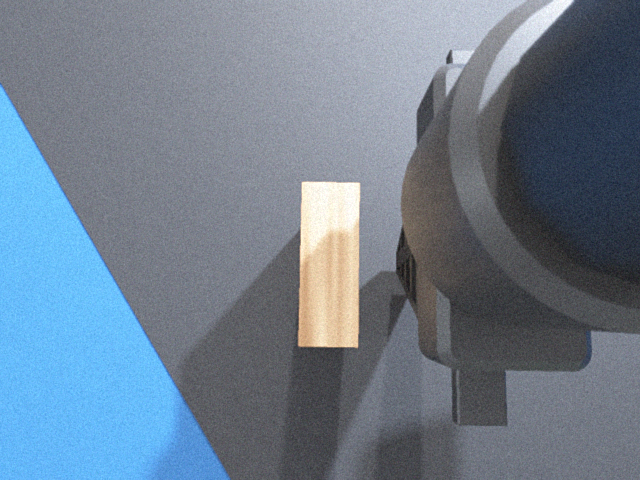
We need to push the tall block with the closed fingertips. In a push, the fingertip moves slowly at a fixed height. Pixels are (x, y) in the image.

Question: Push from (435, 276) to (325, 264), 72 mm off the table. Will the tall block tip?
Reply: Yes.
